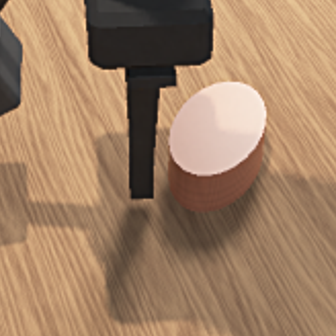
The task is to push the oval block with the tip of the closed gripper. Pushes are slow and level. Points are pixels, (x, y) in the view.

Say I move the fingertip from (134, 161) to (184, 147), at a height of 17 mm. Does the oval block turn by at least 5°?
No
